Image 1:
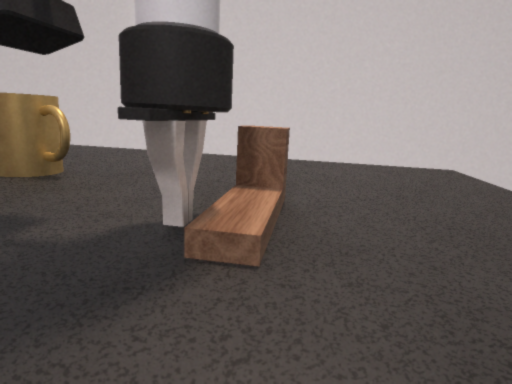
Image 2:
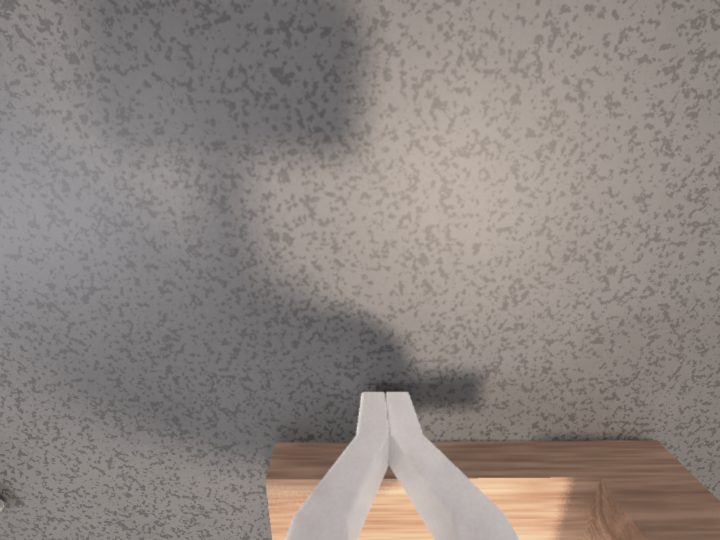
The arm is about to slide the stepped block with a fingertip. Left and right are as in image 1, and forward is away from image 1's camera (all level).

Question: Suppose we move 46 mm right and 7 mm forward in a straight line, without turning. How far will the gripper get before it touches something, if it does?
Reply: About 16 mm
